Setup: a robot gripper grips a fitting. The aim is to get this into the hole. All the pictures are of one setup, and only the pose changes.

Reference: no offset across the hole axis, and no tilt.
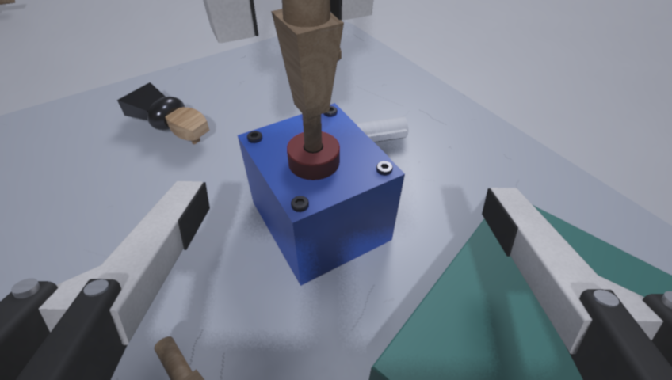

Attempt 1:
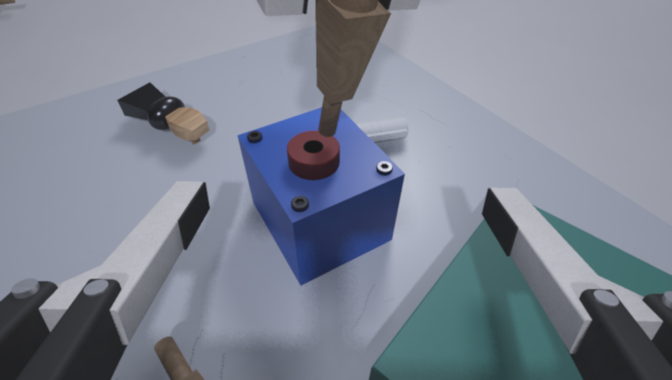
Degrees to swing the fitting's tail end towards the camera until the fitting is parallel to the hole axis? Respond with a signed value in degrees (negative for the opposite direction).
-4
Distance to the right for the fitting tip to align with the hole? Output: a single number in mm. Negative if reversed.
-5.1
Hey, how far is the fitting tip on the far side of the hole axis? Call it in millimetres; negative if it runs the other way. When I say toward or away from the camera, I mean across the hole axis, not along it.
+1.8
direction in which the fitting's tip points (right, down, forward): [-0.17, 0.62, 0.77]

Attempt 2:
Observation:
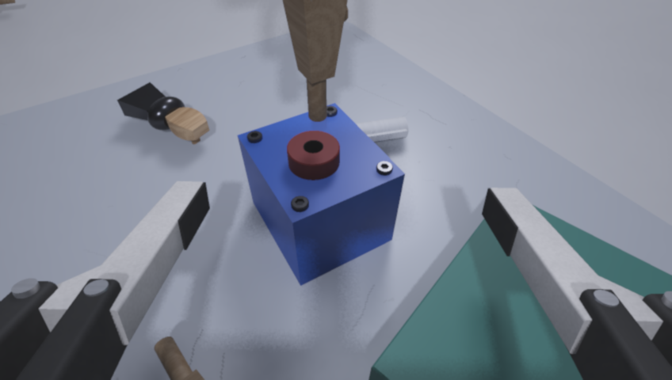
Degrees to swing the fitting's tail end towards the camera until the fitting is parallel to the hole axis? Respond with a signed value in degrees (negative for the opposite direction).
0
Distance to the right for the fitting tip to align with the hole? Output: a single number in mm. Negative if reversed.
-2.0
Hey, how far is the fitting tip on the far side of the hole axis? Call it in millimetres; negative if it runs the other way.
+3.1
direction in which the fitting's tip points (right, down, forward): [-0.01, 0.68, 0.74]

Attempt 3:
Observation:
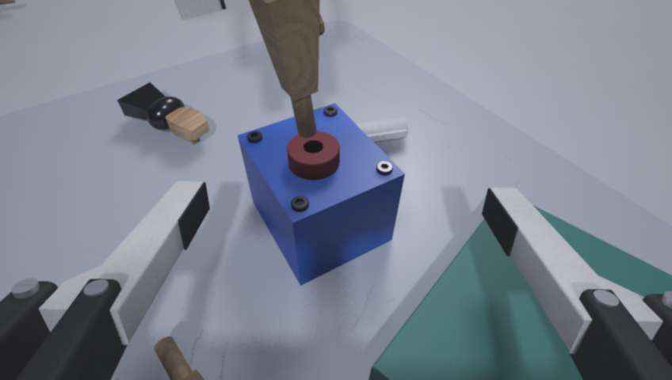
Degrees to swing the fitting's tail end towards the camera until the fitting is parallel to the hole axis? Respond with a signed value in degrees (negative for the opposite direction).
+1
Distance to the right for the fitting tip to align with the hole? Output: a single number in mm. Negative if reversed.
+1.8
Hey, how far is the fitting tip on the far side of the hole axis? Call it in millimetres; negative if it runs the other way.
-3.4
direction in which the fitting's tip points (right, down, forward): [0.09, 0.68, 0.73]

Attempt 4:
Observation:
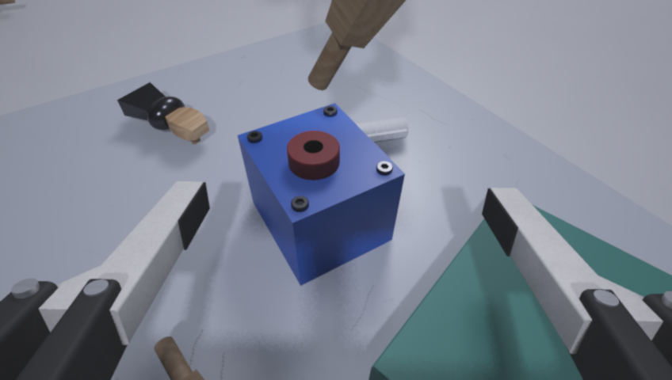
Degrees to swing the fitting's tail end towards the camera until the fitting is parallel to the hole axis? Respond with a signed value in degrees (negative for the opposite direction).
-4
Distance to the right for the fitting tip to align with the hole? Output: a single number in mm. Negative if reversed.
-2.2
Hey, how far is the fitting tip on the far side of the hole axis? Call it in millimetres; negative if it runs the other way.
-6.5
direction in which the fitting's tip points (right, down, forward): [-0.47, 0.57, 0.68]

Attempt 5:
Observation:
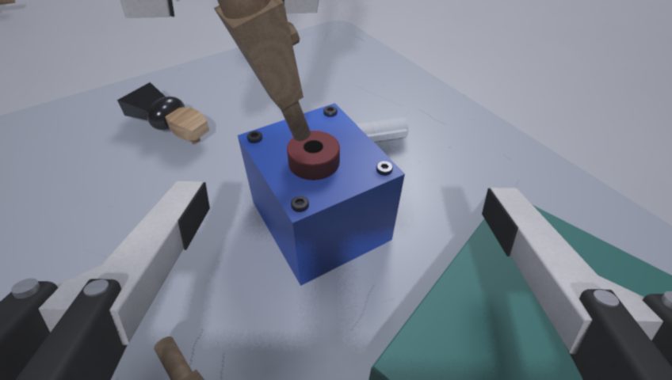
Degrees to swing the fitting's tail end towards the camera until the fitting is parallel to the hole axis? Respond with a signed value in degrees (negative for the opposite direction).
-3
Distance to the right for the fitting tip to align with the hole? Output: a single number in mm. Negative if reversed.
+3.7
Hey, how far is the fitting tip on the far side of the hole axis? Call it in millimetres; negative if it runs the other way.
-0.9
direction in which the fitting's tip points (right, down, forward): [0.24, 0.60, 0.76]

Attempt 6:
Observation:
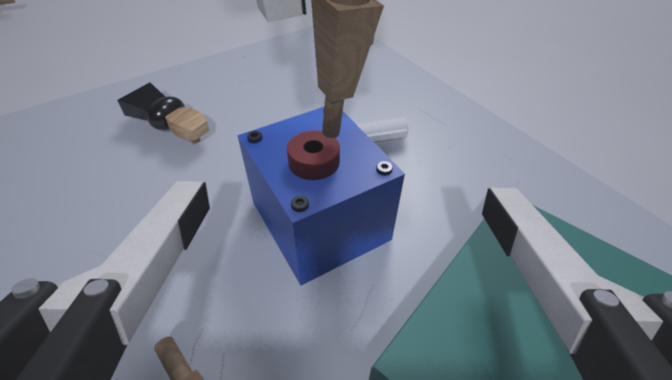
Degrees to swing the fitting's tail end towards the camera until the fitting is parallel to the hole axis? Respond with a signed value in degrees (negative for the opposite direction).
+1
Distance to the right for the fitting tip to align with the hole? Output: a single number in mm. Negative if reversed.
-6.4
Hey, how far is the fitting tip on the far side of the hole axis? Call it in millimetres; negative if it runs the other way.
+1.9
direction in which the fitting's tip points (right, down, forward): [-0.10, 0.69, 0.72]

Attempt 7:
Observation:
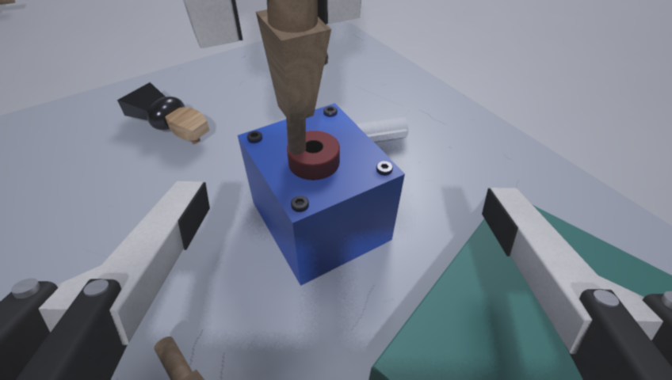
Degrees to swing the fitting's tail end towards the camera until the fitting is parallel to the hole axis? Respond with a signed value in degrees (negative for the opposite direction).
-3
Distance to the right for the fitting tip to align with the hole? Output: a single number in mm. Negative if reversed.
+5.9
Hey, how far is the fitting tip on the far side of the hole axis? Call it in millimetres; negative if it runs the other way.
-2.4
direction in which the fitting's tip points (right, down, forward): [-0.06, 0.64, 0.77]
